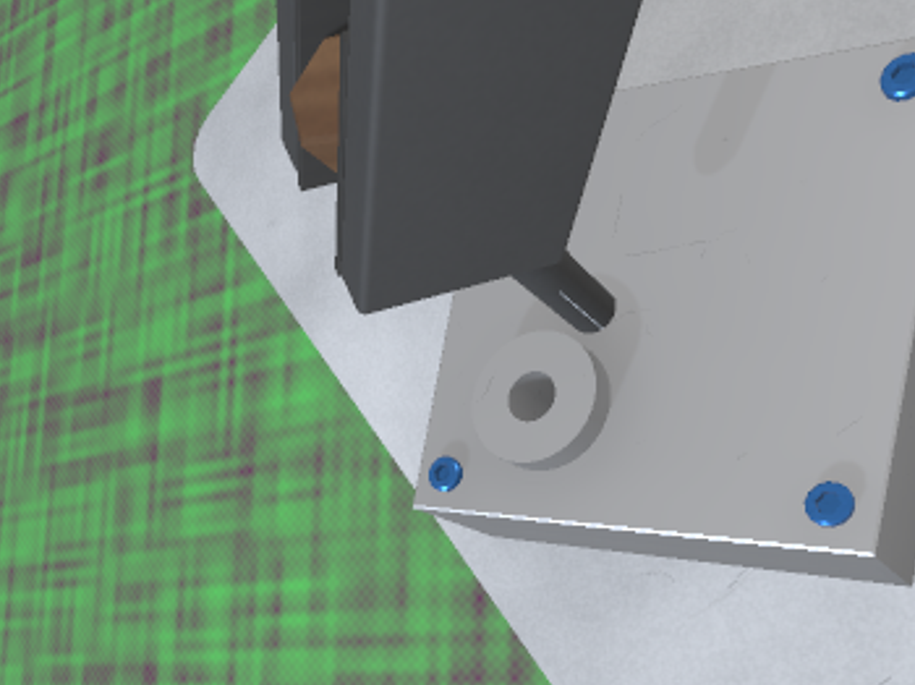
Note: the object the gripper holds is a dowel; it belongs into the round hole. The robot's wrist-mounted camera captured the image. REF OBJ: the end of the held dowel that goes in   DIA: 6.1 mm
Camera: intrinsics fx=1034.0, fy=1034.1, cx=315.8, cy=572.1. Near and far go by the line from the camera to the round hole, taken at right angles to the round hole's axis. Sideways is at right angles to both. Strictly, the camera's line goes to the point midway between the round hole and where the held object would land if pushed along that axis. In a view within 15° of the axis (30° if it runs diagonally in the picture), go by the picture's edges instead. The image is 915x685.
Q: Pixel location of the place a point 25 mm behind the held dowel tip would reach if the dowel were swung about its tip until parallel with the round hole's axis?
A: [502, 234]

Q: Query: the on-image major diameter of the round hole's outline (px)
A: 53

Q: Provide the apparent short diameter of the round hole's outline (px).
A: 44

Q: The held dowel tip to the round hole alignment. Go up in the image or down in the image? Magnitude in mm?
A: 13.5 mm down

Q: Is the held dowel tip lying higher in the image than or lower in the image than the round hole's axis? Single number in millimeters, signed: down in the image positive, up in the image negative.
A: -13.5

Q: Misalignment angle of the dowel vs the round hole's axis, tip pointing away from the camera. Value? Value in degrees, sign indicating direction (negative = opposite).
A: 1

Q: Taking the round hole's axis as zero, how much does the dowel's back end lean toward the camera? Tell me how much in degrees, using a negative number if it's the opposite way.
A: 1

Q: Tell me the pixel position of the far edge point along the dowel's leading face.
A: [583, 304]

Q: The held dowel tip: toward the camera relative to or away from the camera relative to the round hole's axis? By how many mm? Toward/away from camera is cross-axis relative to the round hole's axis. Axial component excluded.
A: 4.6 mm toward

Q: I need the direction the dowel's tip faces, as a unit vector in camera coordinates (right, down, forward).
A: [0.60, 0.14, 0.79]

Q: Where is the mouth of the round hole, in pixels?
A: [531, 396]

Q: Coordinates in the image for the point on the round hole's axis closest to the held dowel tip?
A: [507, 381]

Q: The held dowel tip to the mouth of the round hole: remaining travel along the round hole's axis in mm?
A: 7.2 mm

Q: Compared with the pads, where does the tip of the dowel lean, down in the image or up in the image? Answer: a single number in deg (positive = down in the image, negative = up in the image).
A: -1

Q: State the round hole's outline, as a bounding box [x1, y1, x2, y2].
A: [508, 371, 555, 421]

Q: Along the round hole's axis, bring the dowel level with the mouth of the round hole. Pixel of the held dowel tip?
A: [617, 330]
